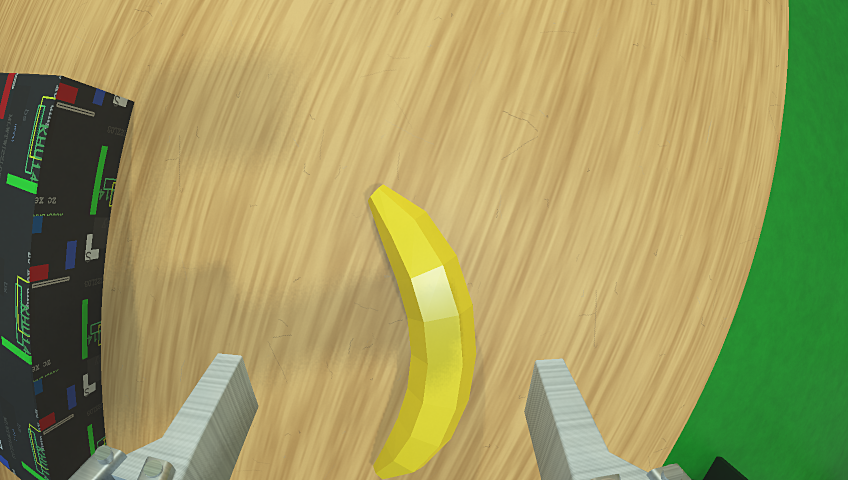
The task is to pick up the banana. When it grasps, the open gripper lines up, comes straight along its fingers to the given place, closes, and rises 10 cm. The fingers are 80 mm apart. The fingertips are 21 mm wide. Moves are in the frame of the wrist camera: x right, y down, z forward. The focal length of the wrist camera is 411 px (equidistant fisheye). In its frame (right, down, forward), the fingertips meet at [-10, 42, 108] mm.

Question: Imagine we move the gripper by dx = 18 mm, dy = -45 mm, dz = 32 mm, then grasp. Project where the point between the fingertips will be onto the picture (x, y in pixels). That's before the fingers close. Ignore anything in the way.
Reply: [446, 229]

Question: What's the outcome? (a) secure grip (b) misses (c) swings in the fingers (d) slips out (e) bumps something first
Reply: b

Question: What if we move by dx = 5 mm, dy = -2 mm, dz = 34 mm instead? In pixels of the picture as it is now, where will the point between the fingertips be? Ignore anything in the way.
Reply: [409, 352]

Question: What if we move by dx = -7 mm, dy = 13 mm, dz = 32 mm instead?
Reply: [374, 392]

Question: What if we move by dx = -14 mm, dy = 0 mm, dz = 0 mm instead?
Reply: [336, 389]

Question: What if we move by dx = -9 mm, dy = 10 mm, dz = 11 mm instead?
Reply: [359, 405]
